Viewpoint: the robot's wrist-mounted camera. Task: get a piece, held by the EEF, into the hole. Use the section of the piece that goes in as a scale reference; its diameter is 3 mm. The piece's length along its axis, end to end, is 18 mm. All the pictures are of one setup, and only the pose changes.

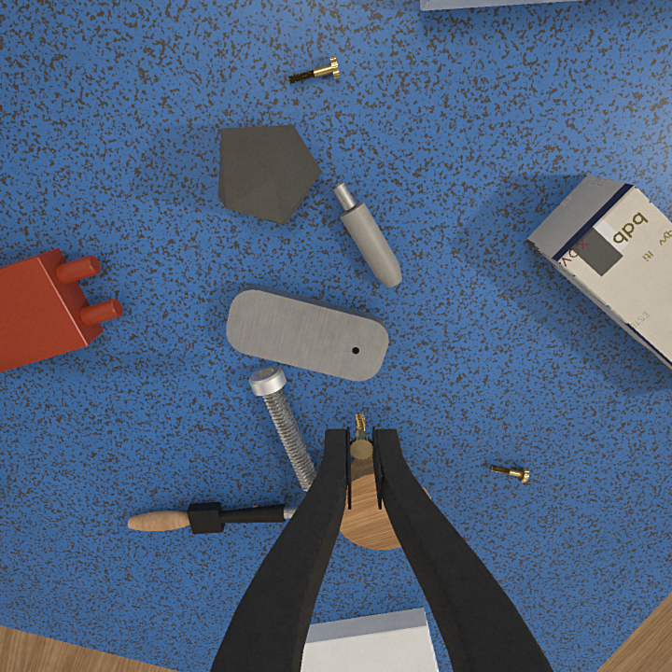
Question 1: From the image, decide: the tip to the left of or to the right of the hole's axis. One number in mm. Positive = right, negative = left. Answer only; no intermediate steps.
0.0
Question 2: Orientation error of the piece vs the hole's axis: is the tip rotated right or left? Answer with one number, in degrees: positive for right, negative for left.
0
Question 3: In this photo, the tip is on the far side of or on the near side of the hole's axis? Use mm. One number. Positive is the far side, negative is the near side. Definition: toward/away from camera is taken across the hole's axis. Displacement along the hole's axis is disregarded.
0.0
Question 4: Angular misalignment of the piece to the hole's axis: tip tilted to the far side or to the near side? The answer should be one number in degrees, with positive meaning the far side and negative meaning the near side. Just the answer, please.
0
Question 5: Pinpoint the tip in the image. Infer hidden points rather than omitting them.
[359, 416]
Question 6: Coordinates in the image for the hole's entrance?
[355, 350]

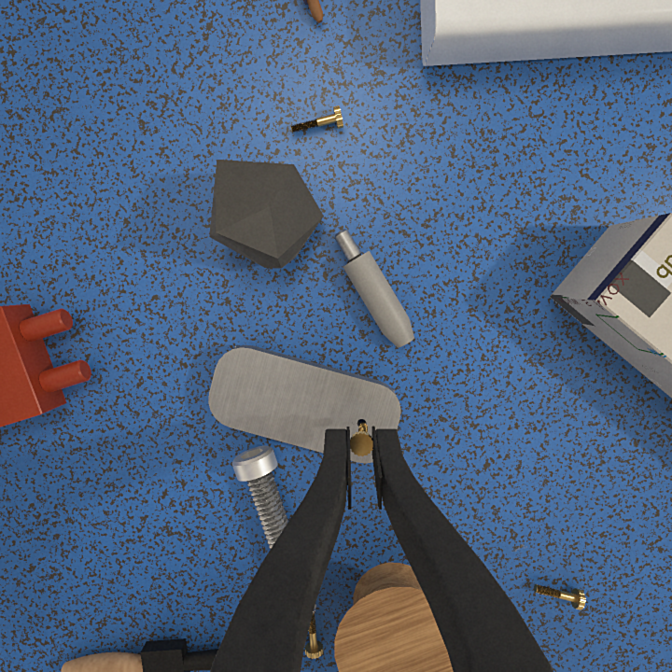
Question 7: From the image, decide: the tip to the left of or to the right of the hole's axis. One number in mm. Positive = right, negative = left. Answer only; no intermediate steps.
0.4
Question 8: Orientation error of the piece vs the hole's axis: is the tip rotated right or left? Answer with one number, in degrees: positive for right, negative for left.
4
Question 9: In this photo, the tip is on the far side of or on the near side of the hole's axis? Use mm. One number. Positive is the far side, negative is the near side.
-2.1
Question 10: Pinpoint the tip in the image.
[363, 427]
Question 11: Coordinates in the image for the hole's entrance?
[361, 423]

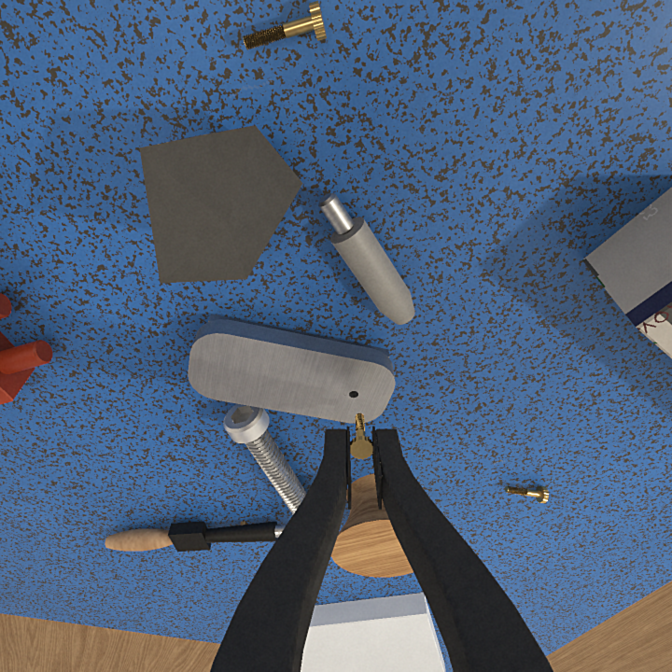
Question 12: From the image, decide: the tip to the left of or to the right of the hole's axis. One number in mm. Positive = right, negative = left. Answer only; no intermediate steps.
1.6
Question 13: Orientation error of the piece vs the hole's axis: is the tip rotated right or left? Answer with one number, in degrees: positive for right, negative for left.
0
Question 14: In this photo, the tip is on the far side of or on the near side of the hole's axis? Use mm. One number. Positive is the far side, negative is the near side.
2.5
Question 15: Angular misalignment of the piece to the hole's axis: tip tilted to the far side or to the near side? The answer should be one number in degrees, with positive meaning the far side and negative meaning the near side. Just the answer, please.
15
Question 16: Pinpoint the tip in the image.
[359, 416]
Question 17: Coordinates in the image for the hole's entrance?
[353, 394]

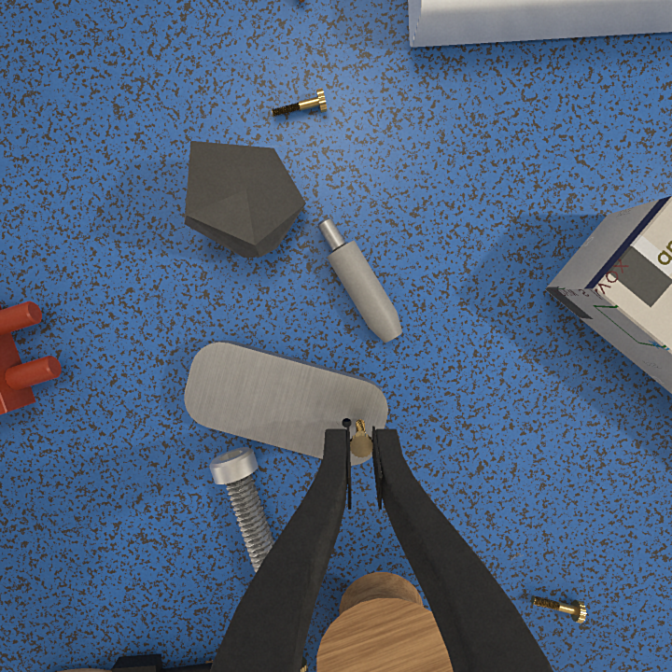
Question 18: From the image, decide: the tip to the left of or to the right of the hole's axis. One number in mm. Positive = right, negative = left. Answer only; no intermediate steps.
4.5
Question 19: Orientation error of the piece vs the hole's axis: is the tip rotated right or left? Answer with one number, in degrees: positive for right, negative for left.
1
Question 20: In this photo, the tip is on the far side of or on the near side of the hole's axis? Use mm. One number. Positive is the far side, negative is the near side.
0.0
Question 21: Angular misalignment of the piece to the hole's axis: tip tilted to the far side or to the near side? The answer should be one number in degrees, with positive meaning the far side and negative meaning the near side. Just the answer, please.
-7
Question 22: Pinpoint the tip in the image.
[360, 423]
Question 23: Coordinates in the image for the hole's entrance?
[346, 422]

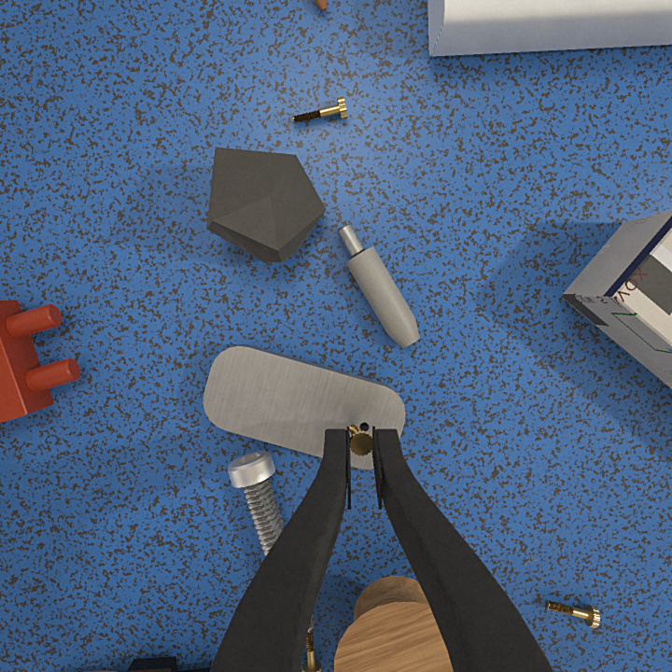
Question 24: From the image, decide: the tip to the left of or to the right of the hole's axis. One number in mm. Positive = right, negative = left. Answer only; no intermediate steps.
-3.7
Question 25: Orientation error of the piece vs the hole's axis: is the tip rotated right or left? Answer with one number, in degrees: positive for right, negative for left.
-7
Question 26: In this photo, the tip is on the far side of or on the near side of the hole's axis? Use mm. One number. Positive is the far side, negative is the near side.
-0.8
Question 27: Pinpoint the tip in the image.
[353, 428]
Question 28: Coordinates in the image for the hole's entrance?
[364, 427]

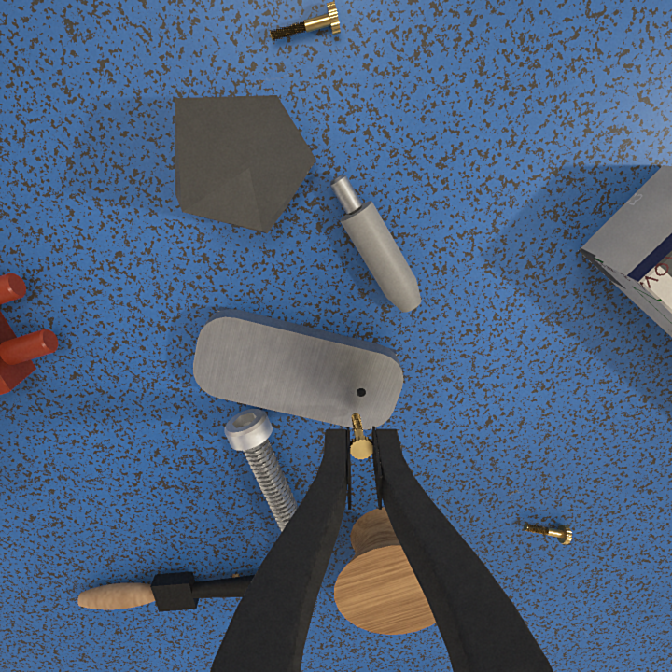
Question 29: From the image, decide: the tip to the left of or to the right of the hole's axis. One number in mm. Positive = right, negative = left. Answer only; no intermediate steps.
-2.5
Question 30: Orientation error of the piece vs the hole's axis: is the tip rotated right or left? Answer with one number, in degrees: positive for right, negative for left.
-3
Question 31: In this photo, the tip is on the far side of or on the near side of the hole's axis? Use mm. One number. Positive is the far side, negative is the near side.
6.8
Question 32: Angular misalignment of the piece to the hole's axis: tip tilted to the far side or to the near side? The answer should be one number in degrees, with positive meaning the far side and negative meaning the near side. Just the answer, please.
0
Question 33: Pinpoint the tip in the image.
[355, 416]
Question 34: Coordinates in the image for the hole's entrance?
[361, 392]

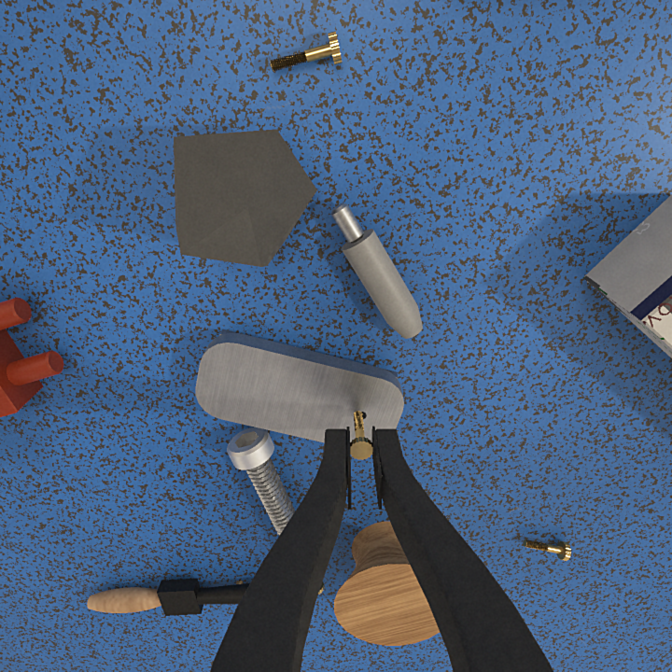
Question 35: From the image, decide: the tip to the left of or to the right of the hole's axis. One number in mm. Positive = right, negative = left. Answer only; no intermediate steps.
-1.2
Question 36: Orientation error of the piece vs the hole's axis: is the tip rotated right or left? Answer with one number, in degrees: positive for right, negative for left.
-2
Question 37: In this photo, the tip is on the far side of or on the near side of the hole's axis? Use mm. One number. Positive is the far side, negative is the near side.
-1.7
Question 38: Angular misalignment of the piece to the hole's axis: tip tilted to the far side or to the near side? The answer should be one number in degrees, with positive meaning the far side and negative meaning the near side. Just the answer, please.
-2
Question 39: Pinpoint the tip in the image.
[357, 414]
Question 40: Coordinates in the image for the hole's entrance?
[361, 415]

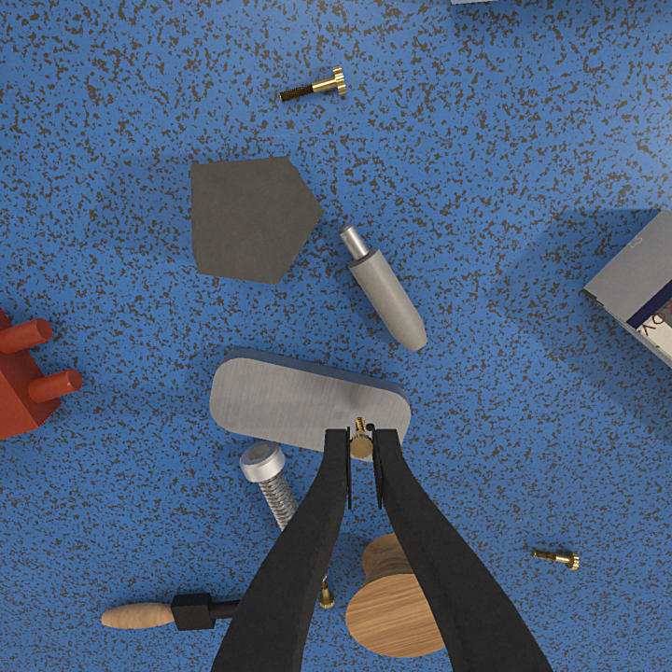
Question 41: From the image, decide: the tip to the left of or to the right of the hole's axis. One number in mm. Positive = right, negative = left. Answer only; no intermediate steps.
-3.2
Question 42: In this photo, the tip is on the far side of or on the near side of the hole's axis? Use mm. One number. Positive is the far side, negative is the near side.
-5.8
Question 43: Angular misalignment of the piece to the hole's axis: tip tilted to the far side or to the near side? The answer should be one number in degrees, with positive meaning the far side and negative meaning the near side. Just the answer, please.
7
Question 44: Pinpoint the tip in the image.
[359, 420]
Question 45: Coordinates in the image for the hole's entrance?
[370, 427]
